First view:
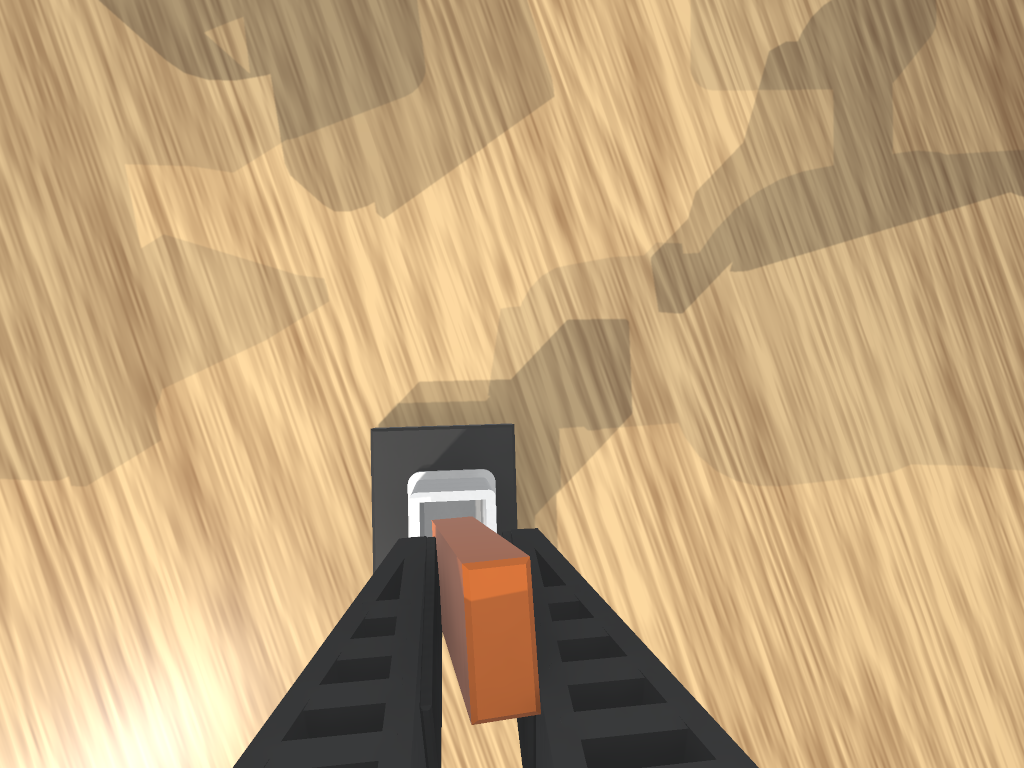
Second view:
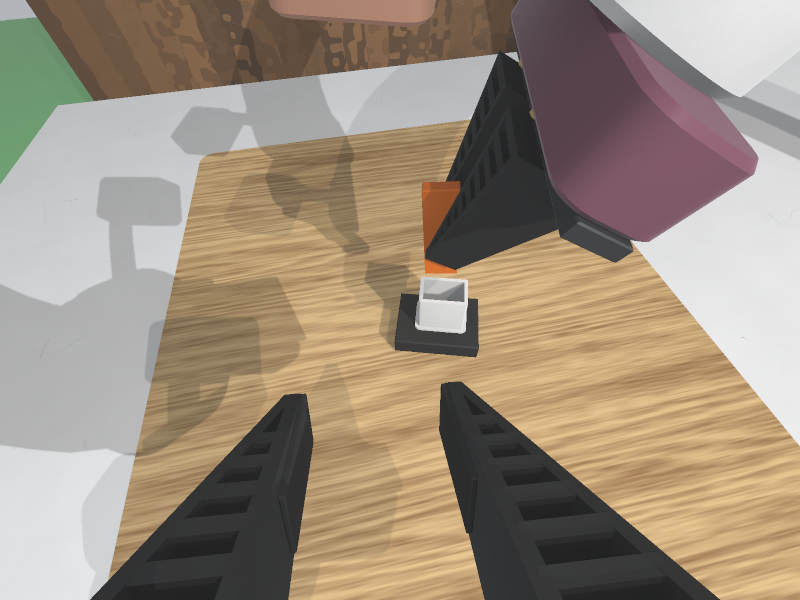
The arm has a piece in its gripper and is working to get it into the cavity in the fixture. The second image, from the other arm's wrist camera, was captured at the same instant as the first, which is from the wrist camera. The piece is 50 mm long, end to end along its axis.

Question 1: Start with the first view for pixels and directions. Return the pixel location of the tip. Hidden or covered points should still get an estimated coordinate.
(454, 563)
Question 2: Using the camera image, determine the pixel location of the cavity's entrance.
(454, 555)
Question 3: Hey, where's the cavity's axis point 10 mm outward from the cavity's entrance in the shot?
(454, 567)
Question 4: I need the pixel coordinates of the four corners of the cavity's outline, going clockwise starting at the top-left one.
(419, 502), (485, 499), (488, 609), (421, 613)
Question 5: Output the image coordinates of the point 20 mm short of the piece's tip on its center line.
(467, 585)
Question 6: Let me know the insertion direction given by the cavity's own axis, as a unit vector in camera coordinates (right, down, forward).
[-0.10, 0.05, 0.99]
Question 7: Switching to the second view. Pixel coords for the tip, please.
(441, 269)
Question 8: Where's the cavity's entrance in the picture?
(443, 290)
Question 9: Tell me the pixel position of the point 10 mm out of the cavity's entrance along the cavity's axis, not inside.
(445, 279)
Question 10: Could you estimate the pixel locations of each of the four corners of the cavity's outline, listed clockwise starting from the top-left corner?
(424, 279), (464, 282), (464, 302), (422, 298)
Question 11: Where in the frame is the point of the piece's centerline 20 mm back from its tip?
(441, 239)
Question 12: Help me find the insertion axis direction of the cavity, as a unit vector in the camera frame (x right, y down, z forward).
[0.03, 0.59, 0.81]
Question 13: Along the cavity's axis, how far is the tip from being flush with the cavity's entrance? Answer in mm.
18.2 mm
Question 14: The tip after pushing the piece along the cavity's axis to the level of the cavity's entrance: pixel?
(439, 290)
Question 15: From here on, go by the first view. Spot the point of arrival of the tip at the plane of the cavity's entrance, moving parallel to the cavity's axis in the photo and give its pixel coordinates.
(453, 542)
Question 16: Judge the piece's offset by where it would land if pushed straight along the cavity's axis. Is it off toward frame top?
Yes
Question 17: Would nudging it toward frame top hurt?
Yes
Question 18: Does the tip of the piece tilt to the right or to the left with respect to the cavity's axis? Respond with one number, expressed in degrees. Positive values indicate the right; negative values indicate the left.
-5
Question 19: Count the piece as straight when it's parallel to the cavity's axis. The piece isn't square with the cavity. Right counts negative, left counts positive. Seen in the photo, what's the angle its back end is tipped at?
-5°
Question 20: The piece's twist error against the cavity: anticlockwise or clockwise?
The twist error is anticlockwise.
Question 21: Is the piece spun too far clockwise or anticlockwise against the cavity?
anticlockwise
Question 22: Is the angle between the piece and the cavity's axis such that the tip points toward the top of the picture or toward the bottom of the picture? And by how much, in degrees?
Down, 4°
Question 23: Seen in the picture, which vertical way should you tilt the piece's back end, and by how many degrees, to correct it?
Down, 4°
